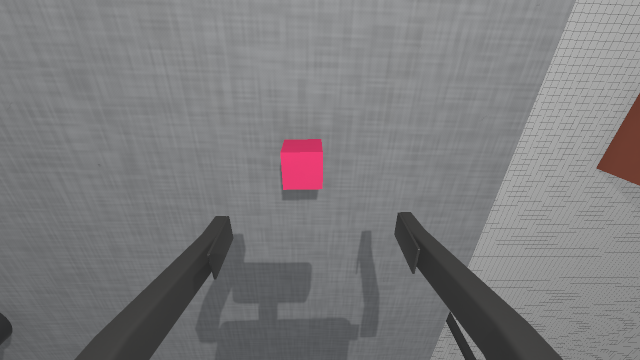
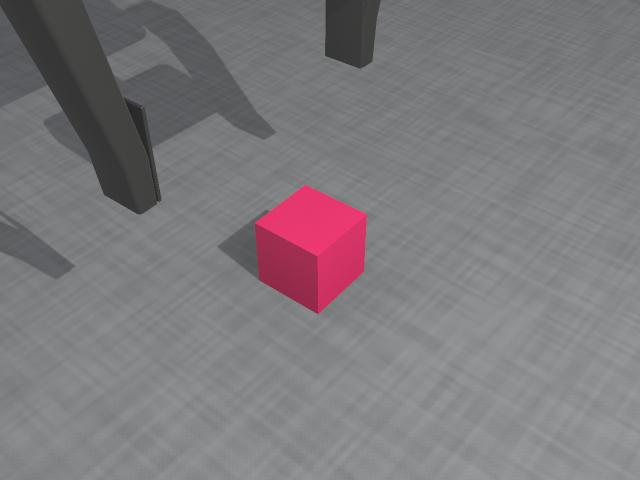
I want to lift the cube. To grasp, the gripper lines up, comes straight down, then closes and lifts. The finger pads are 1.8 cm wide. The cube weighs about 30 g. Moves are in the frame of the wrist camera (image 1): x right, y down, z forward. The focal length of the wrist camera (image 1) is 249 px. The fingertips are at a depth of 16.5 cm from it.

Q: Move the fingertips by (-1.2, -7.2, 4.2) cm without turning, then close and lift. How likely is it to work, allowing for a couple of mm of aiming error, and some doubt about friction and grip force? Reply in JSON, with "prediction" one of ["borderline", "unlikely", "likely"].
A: {"prediction": "borderline"}
